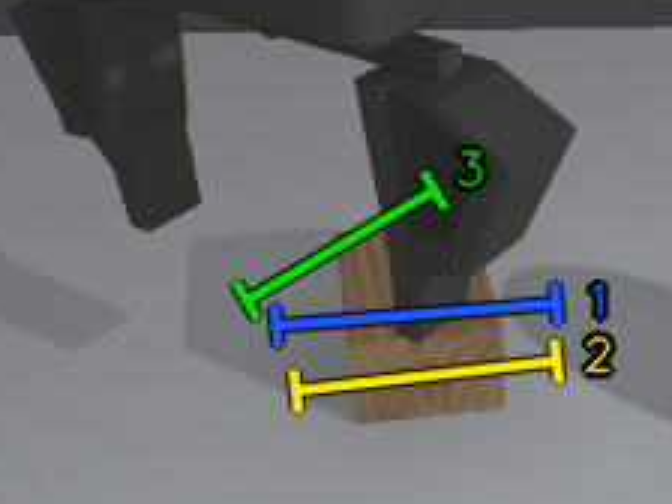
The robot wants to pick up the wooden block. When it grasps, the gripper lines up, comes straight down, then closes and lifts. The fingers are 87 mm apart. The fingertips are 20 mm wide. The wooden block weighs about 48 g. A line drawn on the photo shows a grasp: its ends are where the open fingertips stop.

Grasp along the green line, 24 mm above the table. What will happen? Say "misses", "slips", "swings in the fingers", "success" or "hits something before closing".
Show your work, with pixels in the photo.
Open fingertips: (246, 300) and (434, 190)
Way in: clear.
The fingers overlap it by 5 mm from their tips.
They meet a corner or a slope.
That's too steep for friction to hold.
Answer: slips
